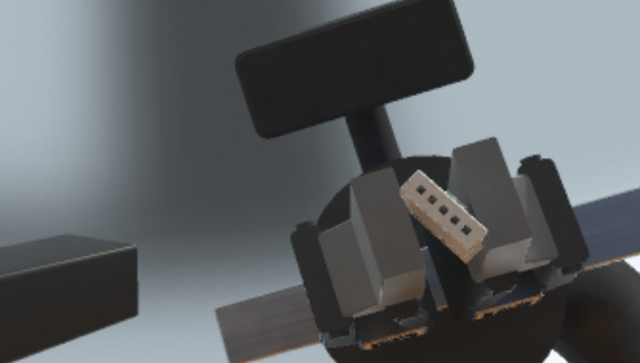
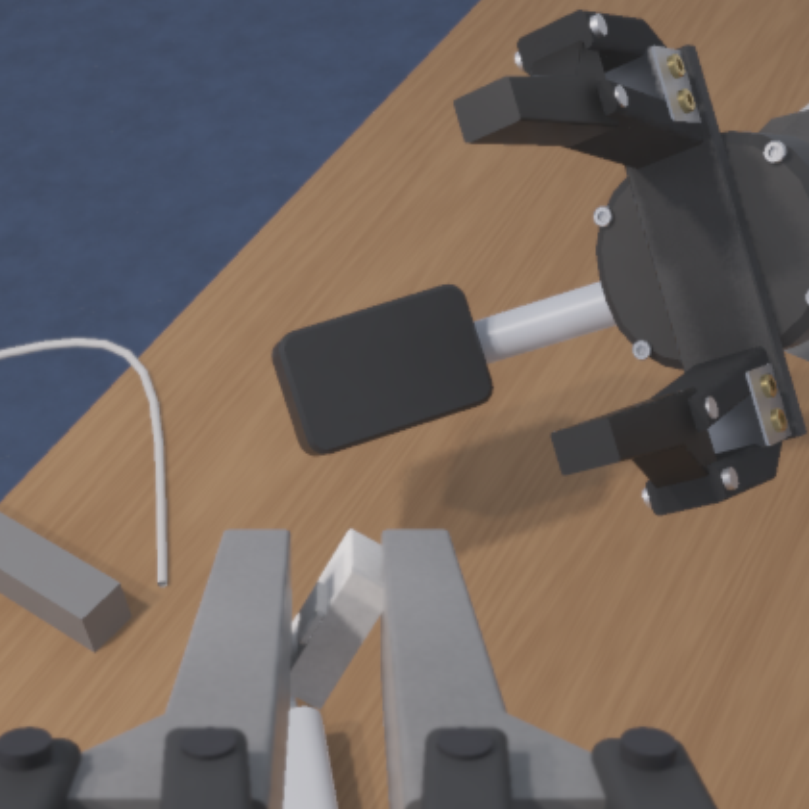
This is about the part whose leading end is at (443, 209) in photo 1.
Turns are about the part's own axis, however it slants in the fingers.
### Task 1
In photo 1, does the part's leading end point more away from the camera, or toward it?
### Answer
Toward

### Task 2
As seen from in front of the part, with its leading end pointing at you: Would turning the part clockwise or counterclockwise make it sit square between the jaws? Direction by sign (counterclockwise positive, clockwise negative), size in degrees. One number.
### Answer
-30

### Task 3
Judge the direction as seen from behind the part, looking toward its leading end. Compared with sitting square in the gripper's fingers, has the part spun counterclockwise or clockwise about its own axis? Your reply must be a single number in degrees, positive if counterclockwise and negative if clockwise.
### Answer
-30

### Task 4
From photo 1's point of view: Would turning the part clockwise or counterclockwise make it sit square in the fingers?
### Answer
Clockwise
